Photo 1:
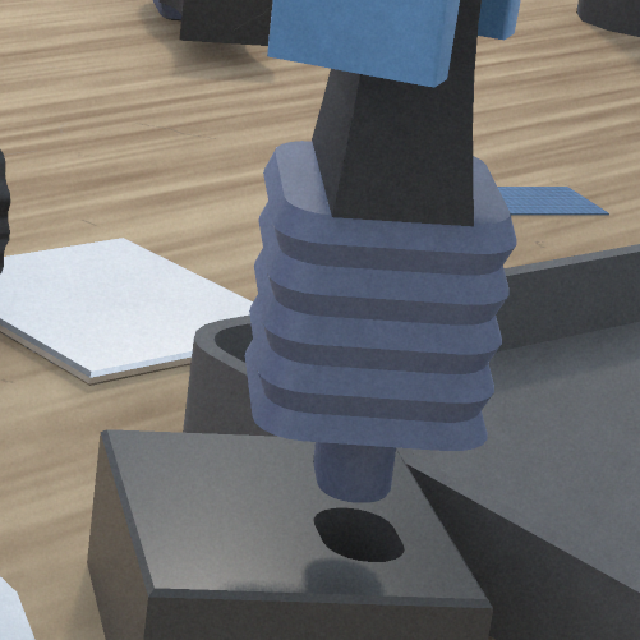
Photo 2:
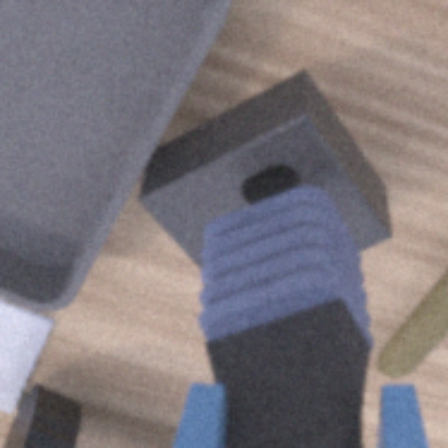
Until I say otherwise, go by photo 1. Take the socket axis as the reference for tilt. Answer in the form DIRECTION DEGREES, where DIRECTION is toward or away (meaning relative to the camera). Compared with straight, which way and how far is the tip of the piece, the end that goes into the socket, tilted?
away 3

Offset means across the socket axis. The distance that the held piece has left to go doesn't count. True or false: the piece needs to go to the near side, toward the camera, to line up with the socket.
False

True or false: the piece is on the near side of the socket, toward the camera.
True

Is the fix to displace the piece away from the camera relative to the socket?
Yes

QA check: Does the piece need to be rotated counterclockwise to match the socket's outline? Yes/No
Yes

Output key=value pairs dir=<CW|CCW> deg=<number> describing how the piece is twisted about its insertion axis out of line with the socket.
dir=CW deg=8

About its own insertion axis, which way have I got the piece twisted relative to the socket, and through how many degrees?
Clockwise, through 8 degrees.

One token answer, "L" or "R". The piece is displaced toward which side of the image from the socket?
L
